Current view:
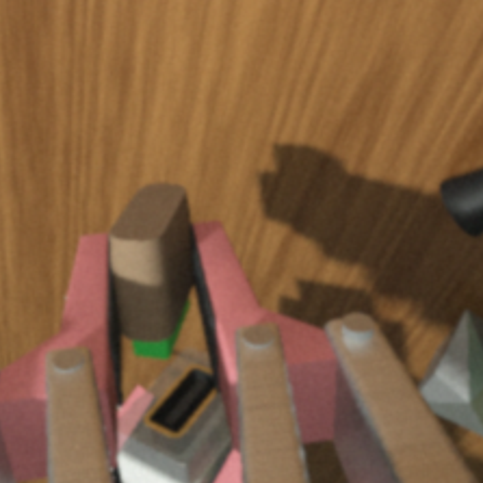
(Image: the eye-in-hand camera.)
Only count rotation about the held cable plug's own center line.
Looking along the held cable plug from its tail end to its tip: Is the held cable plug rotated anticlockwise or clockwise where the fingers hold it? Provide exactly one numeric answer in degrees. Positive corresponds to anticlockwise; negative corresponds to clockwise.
-20.5
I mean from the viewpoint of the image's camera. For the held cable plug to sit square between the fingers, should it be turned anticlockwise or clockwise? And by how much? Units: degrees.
anticlockwise, 20.5°
